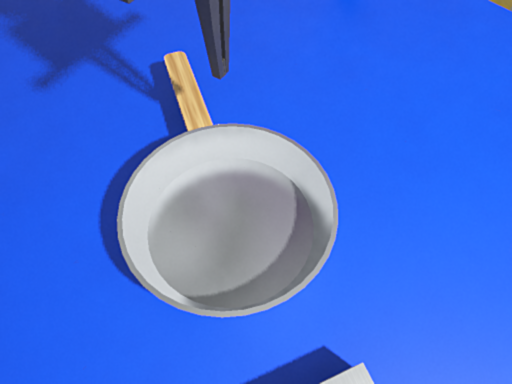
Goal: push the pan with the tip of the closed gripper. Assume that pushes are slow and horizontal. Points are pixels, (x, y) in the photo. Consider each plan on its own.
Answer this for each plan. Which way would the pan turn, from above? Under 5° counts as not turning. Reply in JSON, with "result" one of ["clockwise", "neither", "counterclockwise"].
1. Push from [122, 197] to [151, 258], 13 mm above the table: {"result": "counterclockwise"}
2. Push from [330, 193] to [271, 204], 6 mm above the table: {"result": "neither"}
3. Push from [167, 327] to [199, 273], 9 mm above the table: {"result": "neither"}
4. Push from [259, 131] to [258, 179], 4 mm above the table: {"result": "clockwise"}
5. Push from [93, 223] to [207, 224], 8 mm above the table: {"result": "counterclockwise"}
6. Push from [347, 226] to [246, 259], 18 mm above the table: {"result": "clockwise"}
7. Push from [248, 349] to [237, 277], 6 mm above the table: {"result": "neither"}
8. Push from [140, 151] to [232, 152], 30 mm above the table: {"result": "clockwise"}
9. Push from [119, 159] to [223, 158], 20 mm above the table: {"result": "clockwise"}
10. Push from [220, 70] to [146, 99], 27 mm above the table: {"result": "counterclockwise"}
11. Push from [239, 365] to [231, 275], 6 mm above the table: {"result": "neither"}
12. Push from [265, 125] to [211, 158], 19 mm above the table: {"result": "counterclockwise"}
